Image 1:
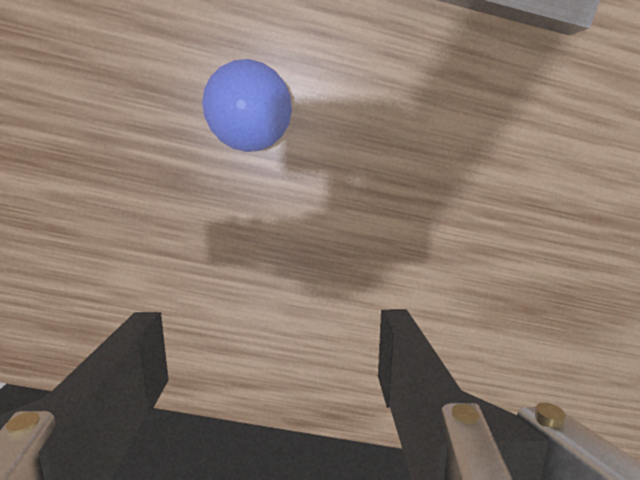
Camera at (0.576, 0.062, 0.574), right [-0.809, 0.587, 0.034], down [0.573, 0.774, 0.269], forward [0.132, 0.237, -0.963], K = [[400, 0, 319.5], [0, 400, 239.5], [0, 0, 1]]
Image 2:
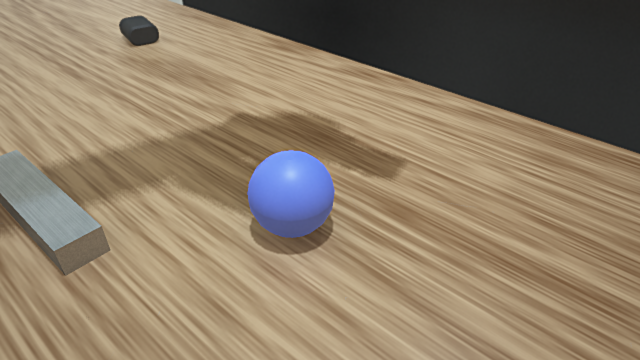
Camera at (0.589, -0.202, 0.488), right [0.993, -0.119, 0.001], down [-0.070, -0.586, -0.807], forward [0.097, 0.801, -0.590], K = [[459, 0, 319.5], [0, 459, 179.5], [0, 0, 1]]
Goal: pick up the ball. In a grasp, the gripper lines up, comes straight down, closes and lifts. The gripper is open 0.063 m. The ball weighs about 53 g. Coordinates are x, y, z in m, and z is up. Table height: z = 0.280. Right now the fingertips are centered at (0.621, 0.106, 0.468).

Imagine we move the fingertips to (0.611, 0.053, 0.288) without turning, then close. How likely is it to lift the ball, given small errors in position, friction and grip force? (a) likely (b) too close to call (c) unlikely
b
